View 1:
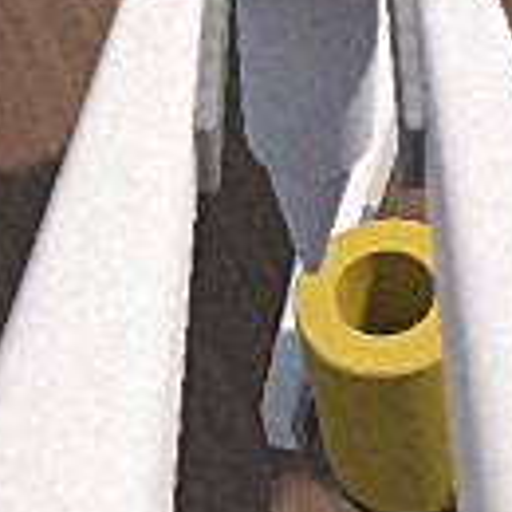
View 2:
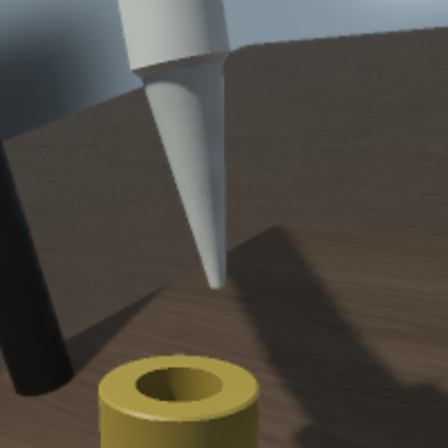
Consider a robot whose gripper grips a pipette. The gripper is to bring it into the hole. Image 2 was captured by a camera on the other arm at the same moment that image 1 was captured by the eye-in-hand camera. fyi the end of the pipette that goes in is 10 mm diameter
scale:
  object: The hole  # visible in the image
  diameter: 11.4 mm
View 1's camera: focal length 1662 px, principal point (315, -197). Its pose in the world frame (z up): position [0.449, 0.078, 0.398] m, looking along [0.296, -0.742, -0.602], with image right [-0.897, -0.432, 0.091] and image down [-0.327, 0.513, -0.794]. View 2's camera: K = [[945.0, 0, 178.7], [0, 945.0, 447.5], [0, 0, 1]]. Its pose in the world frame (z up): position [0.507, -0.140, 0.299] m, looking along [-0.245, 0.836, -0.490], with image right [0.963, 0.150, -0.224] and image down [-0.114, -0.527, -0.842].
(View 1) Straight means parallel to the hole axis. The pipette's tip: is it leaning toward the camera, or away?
away

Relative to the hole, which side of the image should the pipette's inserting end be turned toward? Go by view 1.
Right

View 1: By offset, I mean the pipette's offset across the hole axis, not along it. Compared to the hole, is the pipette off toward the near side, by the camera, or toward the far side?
Toward the near side, 3.3 mm.

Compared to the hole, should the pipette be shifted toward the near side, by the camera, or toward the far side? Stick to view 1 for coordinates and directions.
Toward the far side, 3.3 mm.
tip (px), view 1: (311, 266)
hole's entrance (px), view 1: (385, 292)
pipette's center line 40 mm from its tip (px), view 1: (308, 44)
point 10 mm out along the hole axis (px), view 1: (374, 233)
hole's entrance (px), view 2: (179, 384)
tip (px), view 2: (218, 286)
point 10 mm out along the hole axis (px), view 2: (179, 309)
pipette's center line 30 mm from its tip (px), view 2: (176, 36)
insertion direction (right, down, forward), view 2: [0.00, 0.89, 0.46]
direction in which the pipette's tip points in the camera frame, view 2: [0.18, 0.93, 0.32]
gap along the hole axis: 11.0 mm
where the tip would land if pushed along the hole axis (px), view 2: (216, 366)
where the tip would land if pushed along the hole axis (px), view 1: (326, 331)

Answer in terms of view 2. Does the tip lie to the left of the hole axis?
no
